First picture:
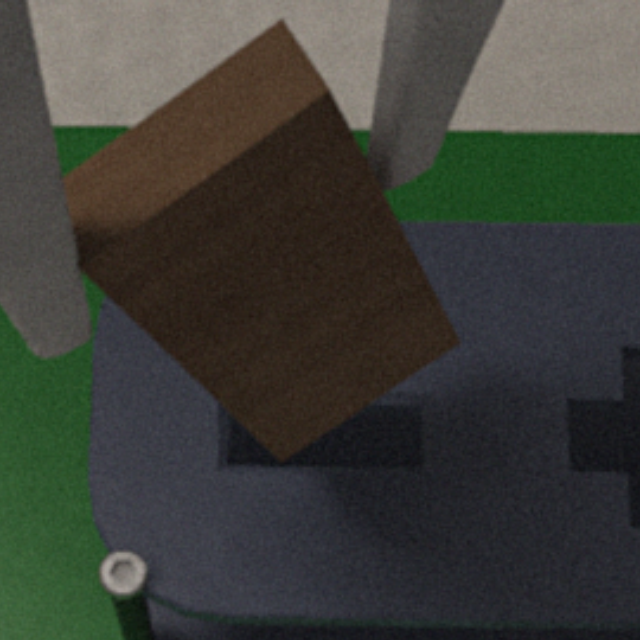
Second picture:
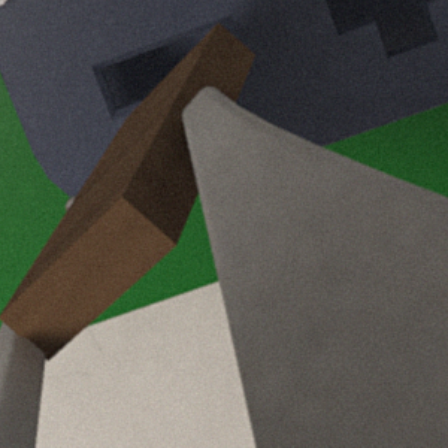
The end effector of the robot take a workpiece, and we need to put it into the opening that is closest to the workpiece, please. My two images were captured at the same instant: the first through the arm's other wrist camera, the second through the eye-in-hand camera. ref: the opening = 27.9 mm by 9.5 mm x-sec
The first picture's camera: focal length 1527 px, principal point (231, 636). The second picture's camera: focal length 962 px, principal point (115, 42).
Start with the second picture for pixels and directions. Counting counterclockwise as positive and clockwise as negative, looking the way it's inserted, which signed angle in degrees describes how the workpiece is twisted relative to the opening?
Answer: 29°
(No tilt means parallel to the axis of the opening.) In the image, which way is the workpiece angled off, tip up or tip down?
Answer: Tip up
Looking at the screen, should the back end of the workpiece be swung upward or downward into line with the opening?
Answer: upward
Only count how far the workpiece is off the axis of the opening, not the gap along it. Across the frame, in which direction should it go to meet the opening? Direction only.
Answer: left
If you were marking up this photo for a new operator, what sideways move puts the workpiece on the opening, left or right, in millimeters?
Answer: Left, 2.1 mm
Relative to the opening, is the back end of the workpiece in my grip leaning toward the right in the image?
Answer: No
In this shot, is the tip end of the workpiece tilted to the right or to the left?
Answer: It's tilted to the right.
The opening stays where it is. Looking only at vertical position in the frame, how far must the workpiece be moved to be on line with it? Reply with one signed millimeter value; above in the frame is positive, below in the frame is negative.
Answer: -0.8 mm
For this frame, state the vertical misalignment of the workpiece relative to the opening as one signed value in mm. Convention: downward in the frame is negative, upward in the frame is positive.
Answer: +0.8 mm
